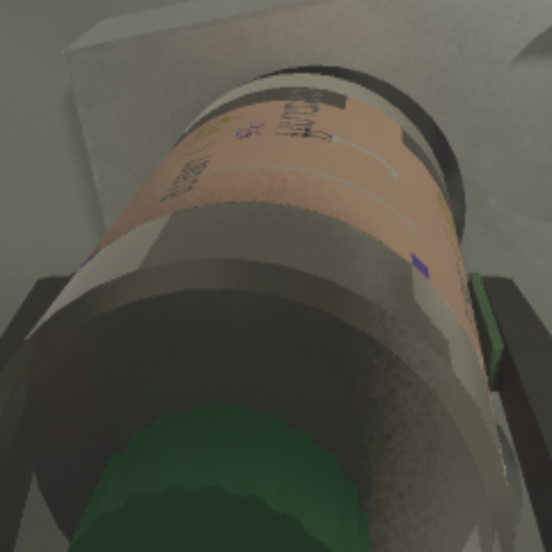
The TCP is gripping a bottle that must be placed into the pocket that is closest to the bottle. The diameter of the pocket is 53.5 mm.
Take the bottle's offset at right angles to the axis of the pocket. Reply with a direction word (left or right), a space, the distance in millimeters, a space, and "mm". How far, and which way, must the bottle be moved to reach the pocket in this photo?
right 2.3 mm
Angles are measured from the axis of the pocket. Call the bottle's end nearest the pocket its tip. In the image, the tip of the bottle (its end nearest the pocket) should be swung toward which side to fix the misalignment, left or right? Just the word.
left
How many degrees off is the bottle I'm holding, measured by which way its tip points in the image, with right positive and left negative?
5°
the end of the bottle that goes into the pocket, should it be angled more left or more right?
left
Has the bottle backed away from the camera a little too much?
No
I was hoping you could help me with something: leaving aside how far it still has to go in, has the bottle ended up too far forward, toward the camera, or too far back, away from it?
forward
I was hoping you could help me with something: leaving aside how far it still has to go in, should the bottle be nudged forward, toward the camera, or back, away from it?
back
